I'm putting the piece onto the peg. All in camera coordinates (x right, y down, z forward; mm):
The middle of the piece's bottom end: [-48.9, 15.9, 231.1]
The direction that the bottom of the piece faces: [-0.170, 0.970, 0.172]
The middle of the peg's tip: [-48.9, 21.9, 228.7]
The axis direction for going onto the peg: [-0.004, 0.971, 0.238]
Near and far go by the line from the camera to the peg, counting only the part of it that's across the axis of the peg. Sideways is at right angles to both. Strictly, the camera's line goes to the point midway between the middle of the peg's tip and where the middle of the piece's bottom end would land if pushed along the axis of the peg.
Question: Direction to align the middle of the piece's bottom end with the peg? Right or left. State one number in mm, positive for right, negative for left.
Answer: -0.8

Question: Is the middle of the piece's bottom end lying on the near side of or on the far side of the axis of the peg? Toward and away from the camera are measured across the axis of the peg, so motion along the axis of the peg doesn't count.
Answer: far side

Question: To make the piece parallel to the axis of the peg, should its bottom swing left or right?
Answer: right

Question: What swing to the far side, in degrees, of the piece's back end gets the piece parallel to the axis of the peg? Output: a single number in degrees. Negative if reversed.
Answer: -1.5
